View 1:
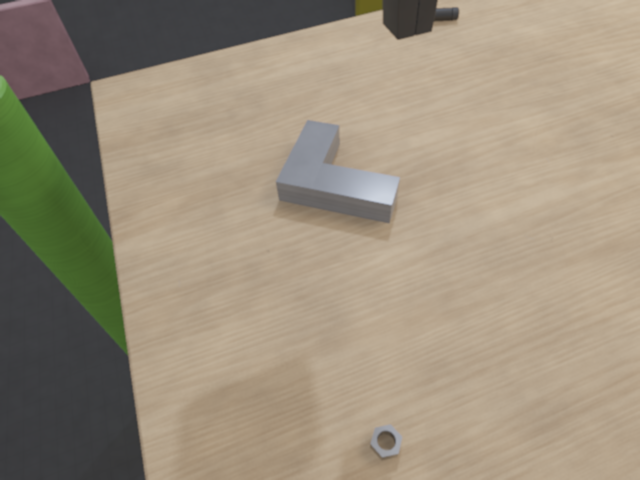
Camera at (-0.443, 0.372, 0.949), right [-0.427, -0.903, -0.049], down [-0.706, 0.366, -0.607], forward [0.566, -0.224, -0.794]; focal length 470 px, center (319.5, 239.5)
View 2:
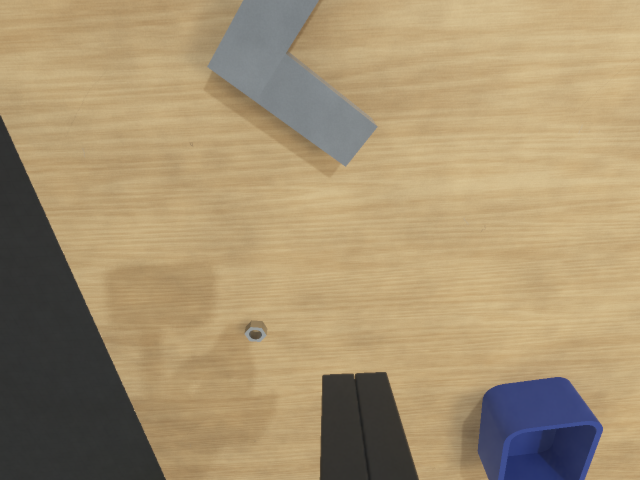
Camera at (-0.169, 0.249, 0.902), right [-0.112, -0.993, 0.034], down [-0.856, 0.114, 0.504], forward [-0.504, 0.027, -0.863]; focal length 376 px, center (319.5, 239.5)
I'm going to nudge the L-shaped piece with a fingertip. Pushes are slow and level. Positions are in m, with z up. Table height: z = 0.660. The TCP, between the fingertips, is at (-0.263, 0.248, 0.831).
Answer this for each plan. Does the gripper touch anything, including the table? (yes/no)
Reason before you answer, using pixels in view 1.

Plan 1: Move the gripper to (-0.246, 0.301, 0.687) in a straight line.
Path of the gripper's tip: (406, 27) to (310, 230)
Height above the table: 0.171 m to 0.027 m
Nothing is in the way.
Answer: no
